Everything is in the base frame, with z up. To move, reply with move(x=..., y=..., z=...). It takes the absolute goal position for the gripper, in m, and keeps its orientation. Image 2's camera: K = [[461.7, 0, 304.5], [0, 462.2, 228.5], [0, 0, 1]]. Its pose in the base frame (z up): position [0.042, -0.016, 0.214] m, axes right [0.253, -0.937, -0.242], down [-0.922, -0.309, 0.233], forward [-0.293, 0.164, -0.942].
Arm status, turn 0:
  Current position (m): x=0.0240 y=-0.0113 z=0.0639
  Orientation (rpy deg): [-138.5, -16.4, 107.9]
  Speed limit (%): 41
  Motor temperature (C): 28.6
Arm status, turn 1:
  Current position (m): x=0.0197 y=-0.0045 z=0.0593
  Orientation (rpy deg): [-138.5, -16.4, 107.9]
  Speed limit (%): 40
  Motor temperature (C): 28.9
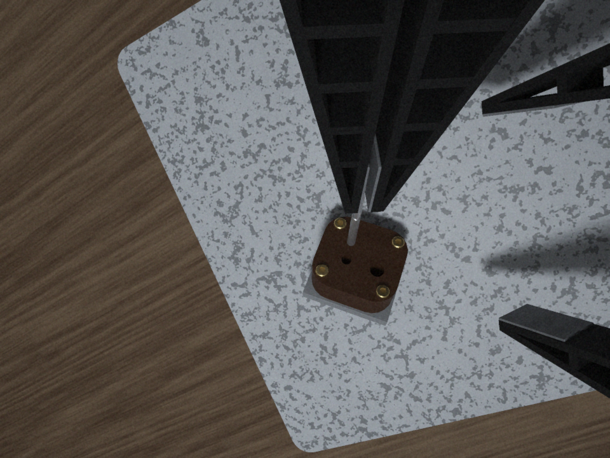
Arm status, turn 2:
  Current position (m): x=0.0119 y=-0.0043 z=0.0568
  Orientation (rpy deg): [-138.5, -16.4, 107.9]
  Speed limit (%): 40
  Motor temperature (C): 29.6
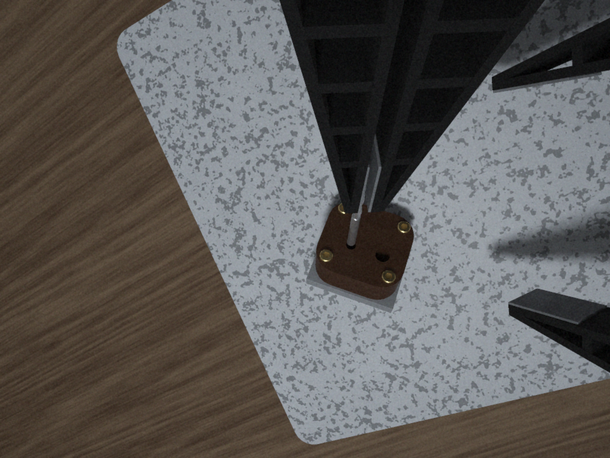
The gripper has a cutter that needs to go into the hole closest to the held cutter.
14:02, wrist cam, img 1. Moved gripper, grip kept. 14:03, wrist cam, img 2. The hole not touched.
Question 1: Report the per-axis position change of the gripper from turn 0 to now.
x=-0.0121 y=0.0070 z=-0.0071
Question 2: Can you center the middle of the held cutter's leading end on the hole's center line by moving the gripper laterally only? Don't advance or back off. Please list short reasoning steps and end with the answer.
Now at x=0.0119 y=-0.0043 z=0.0568
Move by x=0.0000 y=-0.0002 z=0.0000
x: 0.0119 + 0.0000 = 0.0119
y: -0.0043 - 0.0002 = -0.0045
z: 0.0568 + 0.0000 = 0.0568
Answer: move(x=0.0119, y=-0.0045, z=0.0568)
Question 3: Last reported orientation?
[-138.5, -16.4, 107.9]
